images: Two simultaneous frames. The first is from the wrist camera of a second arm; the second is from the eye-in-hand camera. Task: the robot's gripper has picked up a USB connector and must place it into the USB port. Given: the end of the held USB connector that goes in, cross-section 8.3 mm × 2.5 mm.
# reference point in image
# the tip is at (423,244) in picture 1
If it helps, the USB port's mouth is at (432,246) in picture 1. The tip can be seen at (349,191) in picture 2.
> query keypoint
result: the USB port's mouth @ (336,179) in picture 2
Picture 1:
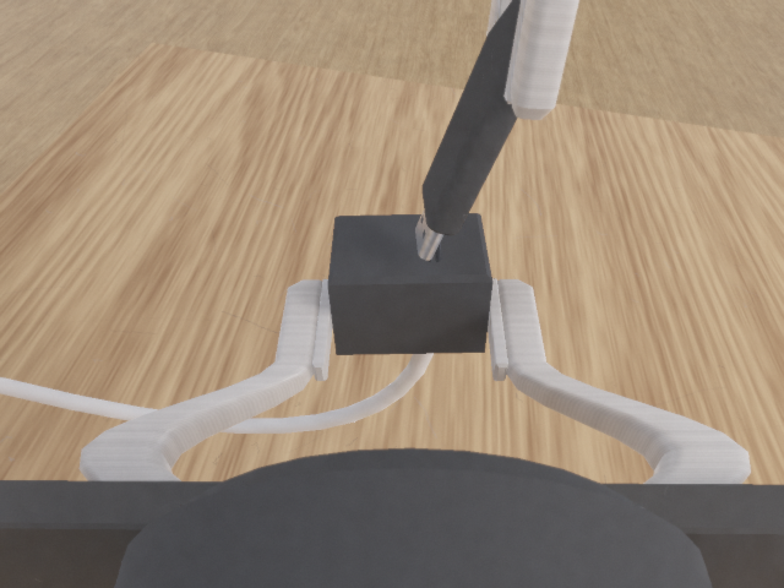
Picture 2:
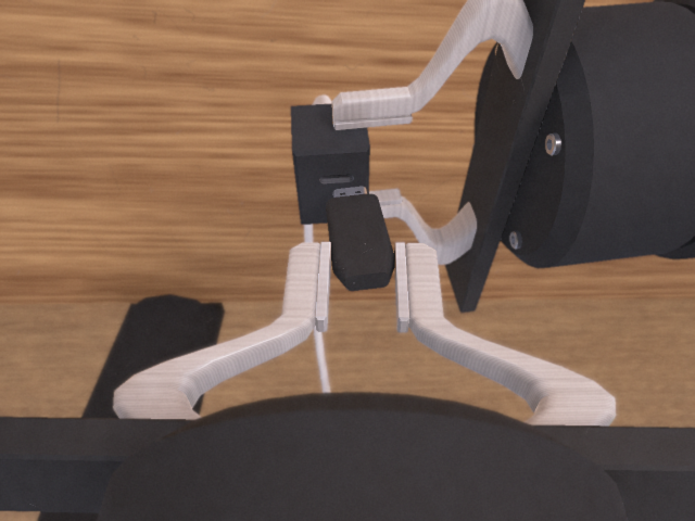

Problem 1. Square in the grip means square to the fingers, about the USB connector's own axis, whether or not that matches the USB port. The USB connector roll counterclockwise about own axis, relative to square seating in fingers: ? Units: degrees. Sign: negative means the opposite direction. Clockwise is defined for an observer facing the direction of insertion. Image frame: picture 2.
+4
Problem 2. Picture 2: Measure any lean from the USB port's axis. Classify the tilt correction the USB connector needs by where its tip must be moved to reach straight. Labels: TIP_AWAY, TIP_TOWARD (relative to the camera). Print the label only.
TIP_TOWARD
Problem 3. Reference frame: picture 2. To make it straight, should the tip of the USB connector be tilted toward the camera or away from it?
The tip should be tilted 20° toward the camera.
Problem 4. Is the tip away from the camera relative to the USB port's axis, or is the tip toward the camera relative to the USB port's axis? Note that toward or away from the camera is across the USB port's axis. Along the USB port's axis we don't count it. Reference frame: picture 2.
Away
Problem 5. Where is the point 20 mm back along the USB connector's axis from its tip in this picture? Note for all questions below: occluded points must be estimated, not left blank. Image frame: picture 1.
(472,138)
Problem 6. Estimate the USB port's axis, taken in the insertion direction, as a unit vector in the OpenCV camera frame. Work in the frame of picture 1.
[0.02, 0.73, 0.68]
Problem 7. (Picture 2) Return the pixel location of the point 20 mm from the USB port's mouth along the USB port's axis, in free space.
(342,241)
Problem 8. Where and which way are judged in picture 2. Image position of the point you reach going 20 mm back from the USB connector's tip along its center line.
(357,232)
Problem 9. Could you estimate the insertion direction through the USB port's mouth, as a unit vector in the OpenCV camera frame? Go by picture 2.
[-0.08, -0.79, 0.60]
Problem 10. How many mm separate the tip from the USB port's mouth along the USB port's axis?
2.9 mm
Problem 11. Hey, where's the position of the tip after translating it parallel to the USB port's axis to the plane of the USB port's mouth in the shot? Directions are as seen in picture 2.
(348,183)
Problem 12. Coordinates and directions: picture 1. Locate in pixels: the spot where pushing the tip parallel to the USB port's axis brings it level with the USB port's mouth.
(423,257)
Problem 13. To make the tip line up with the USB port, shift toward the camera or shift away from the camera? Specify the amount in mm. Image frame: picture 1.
3.0 mm away
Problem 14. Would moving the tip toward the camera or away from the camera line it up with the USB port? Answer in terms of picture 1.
Away
